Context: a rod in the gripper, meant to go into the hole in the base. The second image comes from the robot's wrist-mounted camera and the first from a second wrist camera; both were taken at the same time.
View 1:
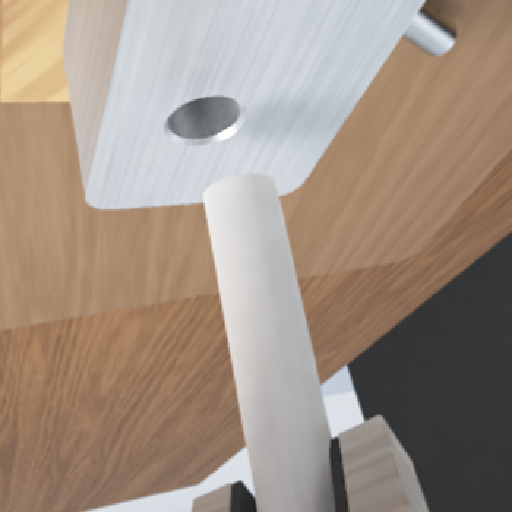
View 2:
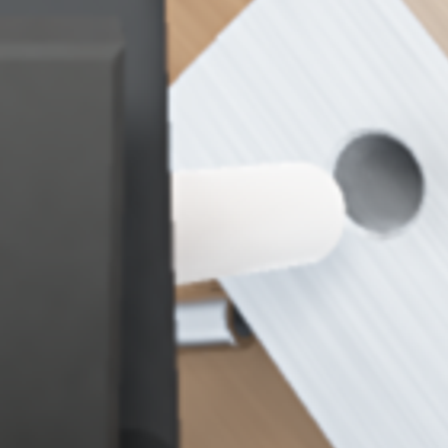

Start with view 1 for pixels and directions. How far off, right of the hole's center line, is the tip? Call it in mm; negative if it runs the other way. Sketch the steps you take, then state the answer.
Tip at (239,190), hole at (205,121)
Gap along the axis ≈ 15.5 mm
Pushed straight in, it lands at (221,122)
Its miss has a component of 14.7 px right
Scale that way ≈ 5.11 px/mm
Offset = 14.7 / 5.11 = 2.9 mm
Answer: +2.9
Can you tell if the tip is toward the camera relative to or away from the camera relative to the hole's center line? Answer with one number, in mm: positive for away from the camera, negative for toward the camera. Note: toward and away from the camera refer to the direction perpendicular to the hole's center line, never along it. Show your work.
View 1: tip at (239,190), hole at (205,121)
View 2: tip at (300,213), hole at (374,184)
Let g be the gap along the axis, d the offset away from view 1's camera, and s the offset to the right in view 1
s ≈ 2.9 mm
In view 1 it looks 13.9 mm out along the axis: 0.84 g + 0.55 d - 0.01 s = 13.9
In view 2 it looks 0.8 mm across the axis (down is positive): -0.71 d + 0.7 s = 0.8
Solving: g = 15.4 mm, d = 1.7 mm
Answer: +1.7
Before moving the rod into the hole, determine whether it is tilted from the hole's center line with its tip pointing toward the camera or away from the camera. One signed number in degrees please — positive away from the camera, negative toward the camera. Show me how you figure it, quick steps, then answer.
Tip at (239,190)
50 mm back along its center line: (295,473)
If it were straight, that would be at (316,466)
The difference has a component of 2.5 px away from the camera
At about 0.7 px/mm, that's 2.5 / 0.7 = 3.6 mm
Its back end leans asin(3.6 / 50) = 4° that way, so its tip points toward the camera
Answer: -4
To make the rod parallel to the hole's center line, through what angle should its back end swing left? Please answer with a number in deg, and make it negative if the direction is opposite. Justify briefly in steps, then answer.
Tip at (239,190)
50 mm back along its center line: (295,473)
If it were straight, that would be at (316,466)
The difference has a component of 22.5 px left
At about 6.39 px/mm, that's 22.5 / 6.39 = 3.5 mm
Its back end leans asin(3.5 / 50) = 4° that way, so its tip points right
Answer: -4
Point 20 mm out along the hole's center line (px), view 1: (229,211)
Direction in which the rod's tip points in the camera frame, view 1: [-0.19, -0.89, 0.41]
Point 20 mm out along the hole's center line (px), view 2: (301,206)
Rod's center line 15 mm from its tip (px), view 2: (237,220)
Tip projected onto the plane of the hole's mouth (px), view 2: (356,195)
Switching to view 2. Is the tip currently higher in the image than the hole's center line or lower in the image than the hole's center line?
Lower
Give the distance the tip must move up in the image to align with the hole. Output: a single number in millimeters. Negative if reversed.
+0.8
